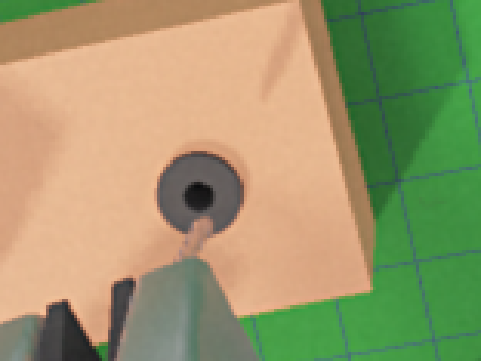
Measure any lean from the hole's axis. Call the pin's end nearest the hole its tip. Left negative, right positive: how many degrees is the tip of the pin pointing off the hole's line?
5.8°
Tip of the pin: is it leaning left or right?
Right.
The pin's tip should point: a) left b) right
a
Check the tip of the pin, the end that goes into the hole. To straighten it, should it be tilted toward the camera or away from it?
Away from it
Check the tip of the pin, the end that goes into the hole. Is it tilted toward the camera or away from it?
Toward the camera
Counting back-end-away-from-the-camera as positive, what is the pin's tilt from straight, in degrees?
3.6 degrees
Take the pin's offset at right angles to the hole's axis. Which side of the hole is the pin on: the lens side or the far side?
the lens side
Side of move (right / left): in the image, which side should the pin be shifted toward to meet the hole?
Left
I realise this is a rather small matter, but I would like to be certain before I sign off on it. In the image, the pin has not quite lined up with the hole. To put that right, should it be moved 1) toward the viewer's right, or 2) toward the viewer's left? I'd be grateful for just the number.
2
